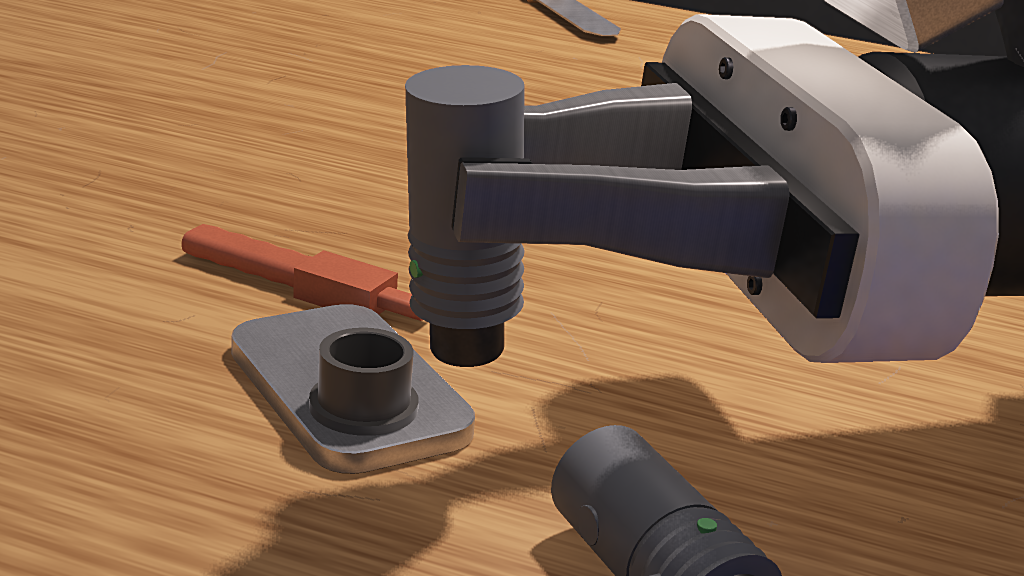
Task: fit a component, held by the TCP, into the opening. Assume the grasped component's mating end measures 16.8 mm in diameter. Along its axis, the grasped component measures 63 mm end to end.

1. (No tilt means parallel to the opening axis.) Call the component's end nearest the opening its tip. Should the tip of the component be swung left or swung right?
It should be swung left.
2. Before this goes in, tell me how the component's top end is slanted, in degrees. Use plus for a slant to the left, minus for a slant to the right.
+5°
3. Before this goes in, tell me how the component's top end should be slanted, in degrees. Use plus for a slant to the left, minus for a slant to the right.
-5°
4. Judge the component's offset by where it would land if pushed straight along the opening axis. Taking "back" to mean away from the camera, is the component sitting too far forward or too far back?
too far forward
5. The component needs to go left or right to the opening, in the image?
Left
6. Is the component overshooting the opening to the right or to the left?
right
